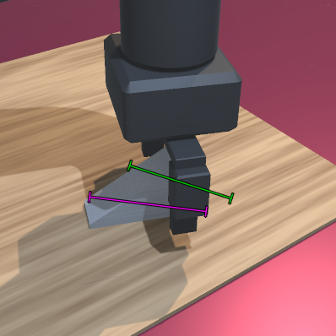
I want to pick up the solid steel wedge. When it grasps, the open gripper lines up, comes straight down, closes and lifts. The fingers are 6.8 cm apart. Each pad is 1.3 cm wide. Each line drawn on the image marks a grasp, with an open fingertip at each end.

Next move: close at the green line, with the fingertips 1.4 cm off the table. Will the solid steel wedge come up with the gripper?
No.
